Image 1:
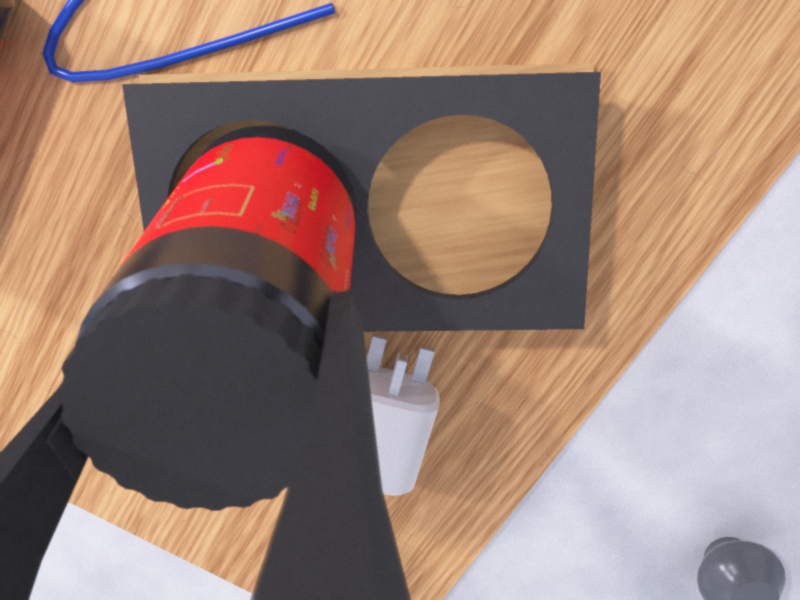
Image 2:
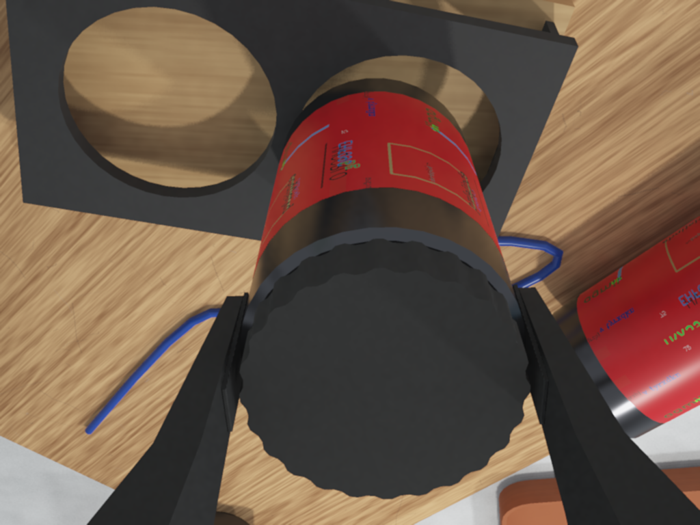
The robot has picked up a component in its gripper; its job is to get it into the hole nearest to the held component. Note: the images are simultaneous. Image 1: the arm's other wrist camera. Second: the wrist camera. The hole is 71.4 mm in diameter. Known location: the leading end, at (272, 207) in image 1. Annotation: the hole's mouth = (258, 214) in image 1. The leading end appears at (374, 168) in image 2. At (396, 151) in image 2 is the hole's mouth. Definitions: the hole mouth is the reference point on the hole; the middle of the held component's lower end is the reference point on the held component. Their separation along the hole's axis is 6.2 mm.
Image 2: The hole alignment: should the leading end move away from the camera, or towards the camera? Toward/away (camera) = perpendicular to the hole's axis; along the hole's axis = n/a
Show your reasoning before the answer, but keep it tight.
Image 2: leading end at (374, 168), hole at (396, 151)
Image 1: leading end at (272, 207), hole at (258, 214)
Let g be the gap along the axis, d the offset away from image 2's camera, and s the offset to the right in image 2
s ≈ -7.8 mm
In image 2 it looks 5.0 mm out along the axis: 0.55 g + 0.84 d + 0.02 s = 5.0
In image 1 it looks 1.3 mm across the axis (down is positive): -0.91 d - 0.42 s = 1.3
Solving: g = 6.1 mm, d = 2.2 mm
Answer: Towards
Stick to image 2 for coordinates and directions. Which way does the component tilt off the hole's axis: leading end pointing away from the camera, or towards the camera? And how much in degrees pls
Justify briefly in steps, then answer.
If it were straight, the component would be seen about 34° from end-on
It's seen about 23° from end-on
Its tail end leans 34 - 23 = 11° towards the camera, so its leading end points away from the camera
Answer: Away, 11°
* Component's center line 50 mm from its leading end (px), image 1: (249, 269)
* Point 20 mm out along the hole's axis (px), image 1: (246, 226)
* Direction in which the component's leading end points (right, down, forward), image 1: [-0.02, -0.51, 0.86]
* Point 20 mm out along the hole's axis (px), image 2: (399, 185)
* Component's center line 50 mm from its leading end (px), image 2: (377, 236)
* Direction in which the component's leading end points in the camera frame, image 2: [0.01, -0.49, 0.87]
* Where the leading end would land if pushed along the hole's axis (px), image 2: (374, 157)
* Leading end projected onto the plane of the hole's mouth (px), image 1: (275, 203)
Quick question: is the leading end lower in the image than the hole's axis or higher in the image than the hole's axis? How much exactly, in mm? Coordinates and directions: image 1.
Higher, 4.3 mm
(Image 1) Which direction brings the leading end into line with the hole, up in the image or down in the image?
Down
